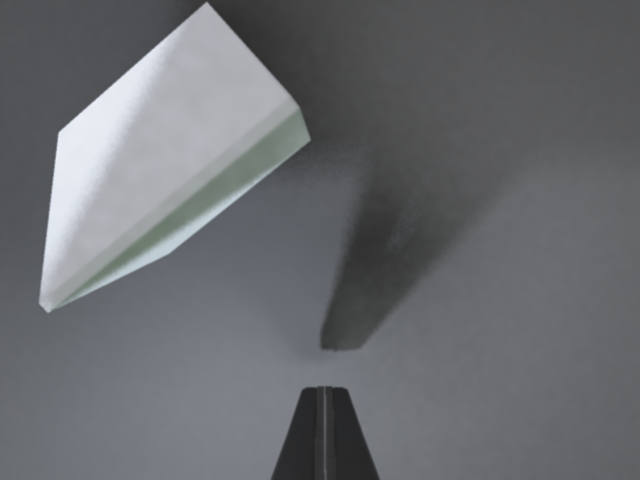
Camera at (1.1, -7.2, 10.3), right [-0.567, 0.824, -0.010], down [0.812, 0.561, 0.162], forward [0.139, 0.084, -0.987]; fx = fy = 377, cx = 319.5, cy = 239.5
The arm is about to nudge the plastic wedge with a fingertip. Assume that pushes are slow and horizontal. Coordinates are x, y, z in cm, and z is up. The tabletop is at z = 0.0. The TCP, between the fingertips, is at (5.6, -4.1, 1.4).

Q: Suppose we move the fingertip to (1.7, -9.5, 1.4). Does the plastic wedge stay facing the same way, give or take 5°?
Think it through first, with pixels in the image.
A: The push goes from (324, 394) to (226, 140).
In the image, it goes mostly up.
The center of mass is at (180, 151).
The push's line passes right of the center of mass.
Pushing up, right of the center of mass, turns it counterclockwise.
Answer: No

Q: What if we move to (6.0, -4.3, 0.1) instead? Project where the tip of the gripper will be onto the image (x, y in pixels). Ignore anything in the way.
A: (311, 375)
